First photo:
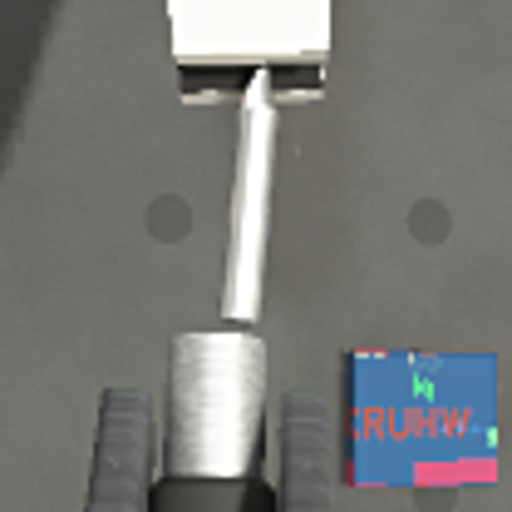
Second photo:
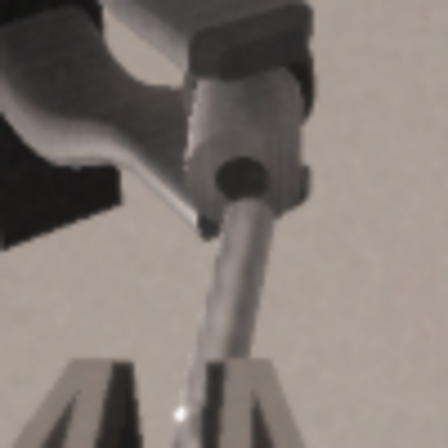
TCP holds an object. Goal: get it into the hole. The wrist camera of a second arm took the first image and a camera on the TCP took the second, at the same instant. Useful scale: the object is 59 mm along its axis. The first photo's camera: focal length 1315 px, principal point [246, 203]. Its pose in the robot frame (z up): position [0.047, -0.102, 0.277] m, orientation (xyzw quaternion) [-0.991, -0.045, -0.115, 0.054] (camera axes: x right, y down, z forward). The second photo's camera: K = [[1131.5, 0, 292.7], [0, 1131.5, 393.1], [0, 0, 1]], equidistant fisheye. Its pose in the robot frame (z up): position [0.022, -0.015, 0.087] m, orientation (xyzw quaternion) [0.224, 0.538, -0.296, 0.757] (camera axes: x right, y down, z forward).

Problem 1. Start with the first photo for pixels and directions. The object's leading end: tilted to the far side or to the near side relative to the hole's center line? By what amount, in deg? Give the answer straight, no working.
Far side, 7°

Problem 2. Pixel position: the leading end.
[238, 324]

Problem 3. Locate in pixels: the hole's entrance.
[217, 343]

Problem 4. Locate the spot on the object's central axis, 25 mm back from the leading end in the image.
[257, 120]

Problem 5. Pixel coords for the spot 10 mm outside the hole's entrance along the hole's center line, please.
[219, 261]

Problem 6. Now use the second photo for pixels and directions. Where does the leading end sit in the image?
[251, 215]

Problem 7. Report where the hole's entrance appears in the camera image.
[242, 180]

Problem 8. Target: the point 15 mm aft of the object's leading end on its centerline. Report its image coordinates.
[227, 324]

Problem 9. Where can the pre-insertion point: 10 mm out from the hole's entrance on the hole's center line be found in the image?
[239, 241]

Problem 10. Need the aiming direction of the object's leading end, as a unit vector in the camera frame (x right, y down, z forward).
[0.11, -0.74, 0.66]

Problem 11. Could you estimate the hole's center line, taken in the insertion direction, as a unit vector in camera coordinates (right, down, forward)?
[0.00, -0.70, 0.71]

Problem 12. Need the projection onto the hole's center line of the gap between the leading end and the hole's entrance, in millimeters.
3 mm

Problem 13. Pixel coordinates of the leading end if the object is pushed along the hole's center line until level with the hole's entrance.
[251, 200]

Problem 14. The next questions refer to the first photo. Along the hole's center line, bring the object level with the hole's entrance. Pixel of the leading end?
[238, 345]

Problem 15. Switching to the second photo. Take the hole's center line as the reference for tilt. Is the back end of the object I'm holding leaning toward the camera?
No.

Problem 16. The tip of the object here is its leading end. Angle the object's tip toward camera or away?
away
